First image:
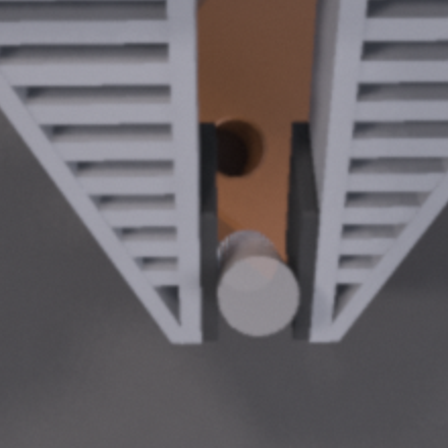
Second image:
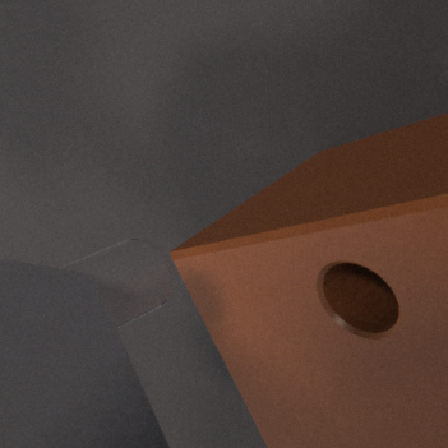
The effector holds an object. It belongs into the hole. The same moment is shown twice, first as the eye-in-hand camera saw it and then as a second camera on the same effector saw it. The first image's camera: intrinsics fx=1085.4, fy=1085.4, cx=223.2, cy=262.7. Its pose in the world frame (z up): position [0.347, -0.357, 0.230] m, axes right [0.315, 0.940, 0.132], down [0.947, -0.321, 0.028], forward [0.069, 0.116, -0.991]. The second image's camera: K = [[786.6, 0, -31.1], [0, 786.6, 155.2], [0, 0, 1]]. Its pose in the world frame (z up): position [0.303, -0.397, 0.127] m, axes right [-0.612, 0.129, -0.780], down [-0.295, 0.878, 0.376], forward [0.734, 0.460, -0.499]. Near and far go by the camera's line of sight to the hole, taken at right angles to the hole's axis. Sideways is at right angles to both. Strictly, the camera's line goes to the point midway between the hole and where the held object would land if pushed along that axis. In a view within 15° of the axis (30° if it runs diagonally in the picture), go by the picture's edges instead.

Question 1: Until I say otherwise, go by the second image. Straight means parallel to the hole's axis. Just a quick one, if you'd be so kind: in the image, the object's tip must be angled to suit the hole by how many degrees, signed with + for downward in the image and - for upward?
-6°
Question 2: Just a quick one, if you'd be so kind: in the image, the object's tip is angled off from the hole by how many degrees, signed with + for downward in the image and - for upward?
+6°
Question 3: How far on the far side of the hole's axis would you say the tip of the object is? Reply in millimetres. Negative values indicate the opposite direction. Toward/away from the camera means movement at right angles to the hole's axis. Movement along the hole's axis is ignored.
+4.4
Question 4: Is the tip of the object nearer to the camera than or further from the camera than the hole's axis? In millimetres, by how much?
Further, 4.4 mm
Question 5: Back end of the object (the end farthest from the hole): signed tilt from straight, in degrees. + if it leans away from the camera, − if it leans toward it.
-5°
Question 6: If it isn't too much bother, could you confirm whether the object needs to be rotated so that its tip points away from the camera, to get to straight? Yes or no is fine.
No
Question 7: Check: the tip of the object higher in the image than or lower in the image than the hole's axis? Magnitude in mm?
Higher, 18.2 mm
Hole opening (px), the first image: [235, 148]
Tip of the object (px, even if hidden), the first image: [246, 260]
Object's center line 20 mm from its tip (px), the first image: [251, 275]
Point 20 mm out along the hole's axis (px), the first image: [254, 138]
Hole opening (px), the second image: [357, 300]
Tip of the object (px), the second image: [146, 271]
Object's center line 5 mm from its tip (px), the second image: [118, 284]
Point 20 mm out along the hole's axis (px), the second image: [264, 381]
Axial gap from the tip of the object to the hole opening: 20.0 mm
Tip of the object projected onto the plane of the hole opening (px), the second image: [241, 207]
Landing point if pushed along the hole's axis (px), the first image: [228, 257]
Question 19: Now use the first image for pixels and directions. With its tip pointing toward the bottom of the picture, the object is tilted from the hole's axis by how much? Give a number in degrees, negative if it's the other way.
-5
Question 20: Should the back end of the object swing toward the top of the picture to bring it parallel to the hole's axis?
Yes
